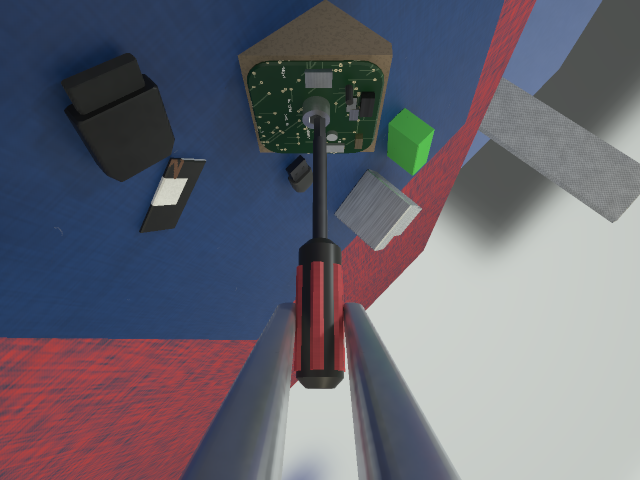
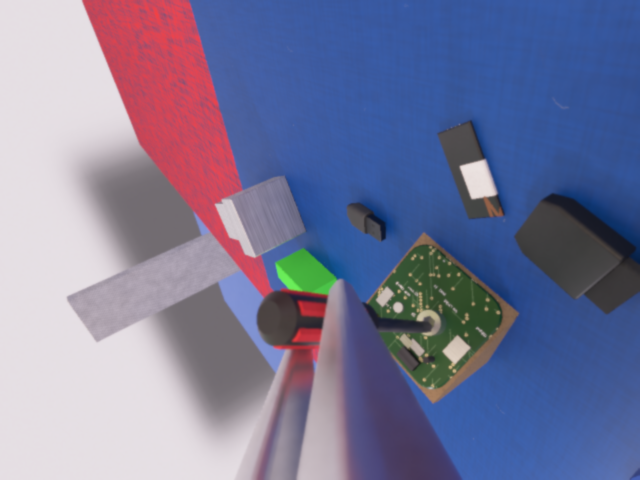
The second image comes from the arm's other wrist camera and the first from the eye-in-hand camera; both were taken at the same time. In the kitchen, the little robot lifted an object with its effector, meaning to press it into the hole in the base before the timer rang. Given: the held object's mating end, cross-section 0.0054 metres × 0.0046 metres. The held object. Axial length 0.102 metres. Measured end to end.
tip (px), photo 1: x=319, y=120
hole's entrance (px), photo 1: x=316, y=120
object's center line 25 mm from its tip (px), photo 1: x=319, y=172
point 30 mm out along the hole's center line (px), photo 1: x=315, y=181
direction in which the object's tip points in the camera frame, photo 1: [0.00, -0.92, 0.38]
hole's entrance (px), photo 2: x=428, y=322
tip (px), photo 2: x=427, y=327
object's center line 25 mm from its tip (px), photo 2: x=401, y=325
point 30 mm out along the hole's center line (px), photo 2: x=399, y=322
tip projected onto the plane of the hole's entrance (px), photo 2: x=428, y=327
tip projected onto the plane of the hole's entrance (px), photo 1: x=319, y=117

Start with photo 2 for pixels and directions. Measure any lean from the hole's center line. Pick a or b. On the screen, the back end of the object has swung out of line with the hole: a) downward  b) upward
b

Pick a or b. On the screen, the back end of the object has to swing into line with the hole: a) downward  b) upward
a

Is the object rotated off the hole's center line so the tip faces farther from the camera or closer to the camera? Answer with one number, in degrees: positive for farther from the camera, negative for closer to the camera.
-2

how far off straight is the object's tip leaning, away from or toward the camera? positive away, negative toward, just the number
-2°

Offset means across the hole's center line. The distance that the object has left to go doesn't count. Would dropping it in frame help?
No

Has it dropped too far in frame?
Yes

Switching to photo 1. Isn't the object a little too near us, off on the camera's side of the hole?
Yes

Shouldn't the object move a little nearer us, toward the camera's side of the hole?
No
